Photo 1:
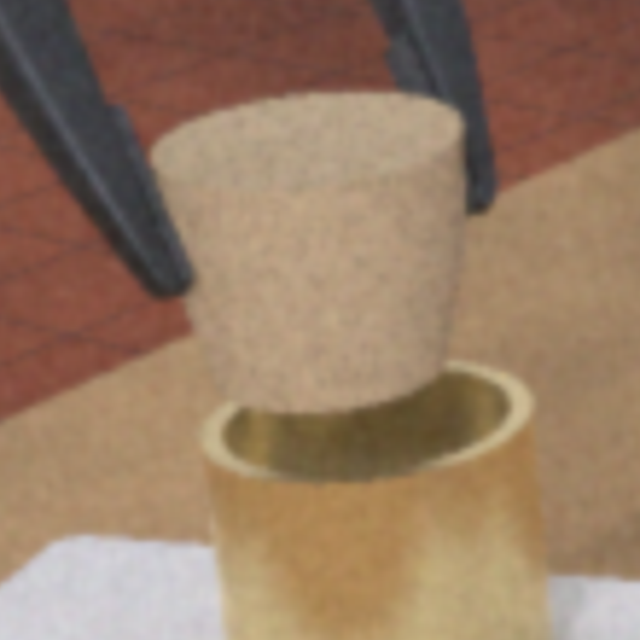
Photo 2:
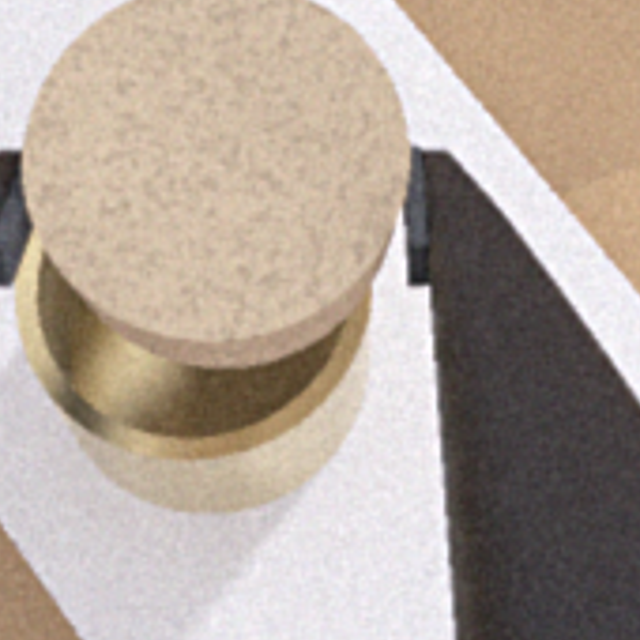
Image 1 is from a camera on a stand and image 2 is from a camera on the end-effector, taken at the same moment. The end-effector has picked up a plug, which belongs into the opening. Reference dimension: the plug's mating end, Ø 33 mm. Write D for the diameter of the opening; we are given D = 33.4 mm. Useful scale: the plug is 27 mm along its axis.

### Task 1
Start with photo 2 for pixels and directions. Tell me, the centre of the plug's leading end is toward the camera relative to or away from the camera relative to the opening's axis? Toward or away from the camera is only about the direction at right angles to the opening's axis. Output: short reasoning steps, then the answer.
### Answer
Photo 2: bottom at (234, 243), opening at (194, 283)
Photo 1: bottom at (331, 369), opening at (366, 419)
Let g be the gap along the axis, d the offset away from photo 2's camera, and s the offset to the right in photo 2
s ≈ 4.9 mm
In photo 2 it looks 2.9 mm out along the axis: 0.29 g + 0.96 d - 0.04 s = 2.9
In photo 1 it looks 6.0 mm out along the axis: 0.93 g - 0.28 d - 0.23 s = 6.0
Solving: g = 7.9 mm, d = 0.8 mm
Final answer: Away
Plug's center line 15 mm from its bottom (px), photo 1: (318, 243)
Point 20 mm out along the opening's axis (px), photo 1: (349, 253)
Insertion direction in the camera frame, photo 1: [0.09, 0.97, 0.22]
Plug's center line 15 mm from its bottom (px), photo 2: (225, 196)
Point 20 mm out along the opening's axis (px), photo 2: (179, 225)
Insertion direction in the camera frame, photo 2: [-0.05, 0.37, 0.93]
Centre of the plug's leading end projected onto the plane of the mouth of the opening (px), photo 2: (238, 265)
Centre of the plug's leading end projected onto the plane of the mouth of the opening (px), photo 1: (338, 434)
